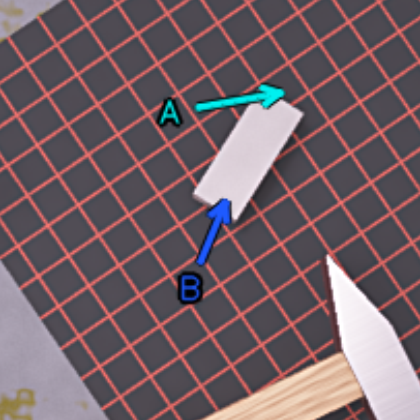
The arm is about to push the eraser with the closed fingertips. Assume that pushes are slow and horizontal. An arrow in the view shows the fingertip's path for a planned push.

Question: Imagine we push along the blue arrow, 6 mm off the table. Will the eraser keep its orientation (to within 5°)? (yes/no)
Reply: yes
